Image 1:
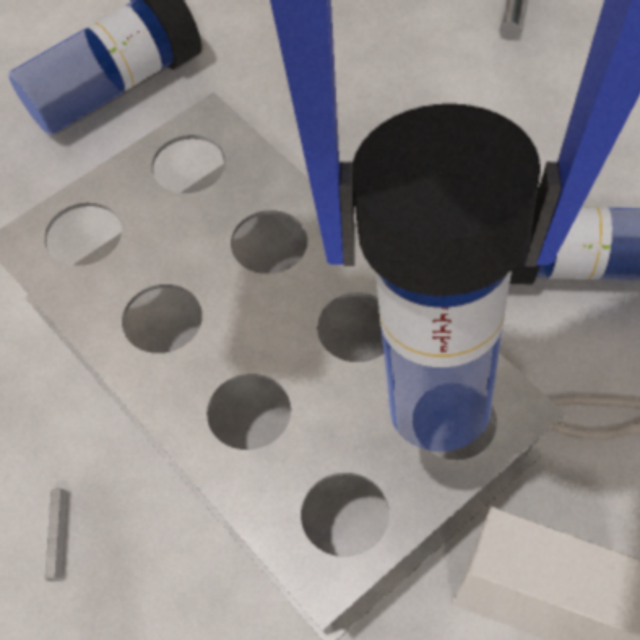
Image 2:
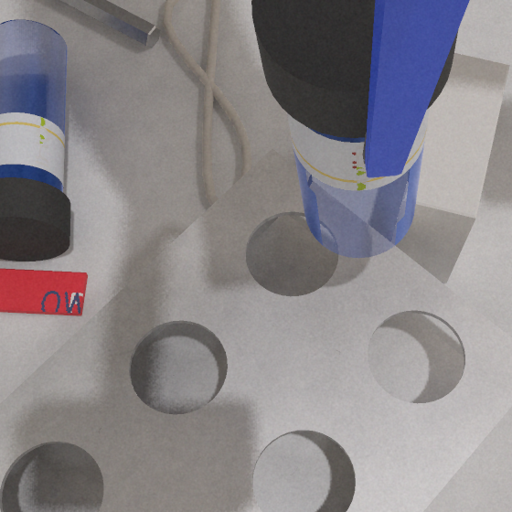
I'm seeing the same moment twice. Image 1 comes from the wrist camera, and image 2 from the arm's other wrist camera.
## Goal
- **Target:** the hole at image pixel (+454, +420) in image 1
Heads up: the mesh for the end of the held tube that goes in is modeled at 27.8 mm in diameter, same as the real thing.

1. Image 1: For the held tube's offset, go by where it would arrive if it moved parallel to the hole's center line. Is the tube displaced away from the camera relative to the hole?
No

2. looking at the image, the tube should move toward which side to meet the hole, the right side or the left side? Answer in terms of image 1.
the right side

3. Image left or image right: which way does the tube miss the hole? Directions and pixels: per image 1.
Image left

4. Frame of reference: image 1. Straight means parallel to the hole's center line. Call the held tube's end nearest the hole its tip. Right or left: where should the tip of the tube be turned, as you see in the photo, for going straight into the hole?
left

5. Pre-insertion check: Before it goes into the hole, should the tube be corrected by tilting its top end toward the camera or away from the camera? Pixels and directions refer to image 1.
Its top end should be tilted 4.4° toward the camera.
